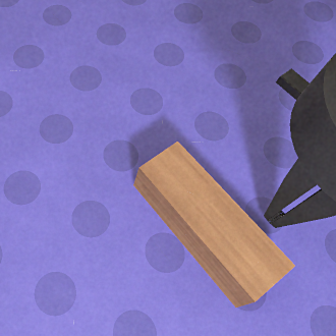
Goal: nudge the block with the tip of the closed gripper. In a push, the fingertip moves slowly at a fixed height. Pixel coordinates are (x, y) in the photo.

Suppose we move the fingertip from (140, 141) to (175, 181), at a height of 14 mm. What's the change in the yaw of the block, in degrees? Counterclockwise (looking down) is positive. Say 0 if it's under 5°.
0
